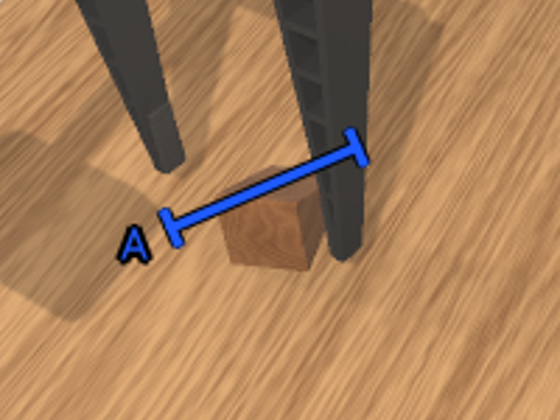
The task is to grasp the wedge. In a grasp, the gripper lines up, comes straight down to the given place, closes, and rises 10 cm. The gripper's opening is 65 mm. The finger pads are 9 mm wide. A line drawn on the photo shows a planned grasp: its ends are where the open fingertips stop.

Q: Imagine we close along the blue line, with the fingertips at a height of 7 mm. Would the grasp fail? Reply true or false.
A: true
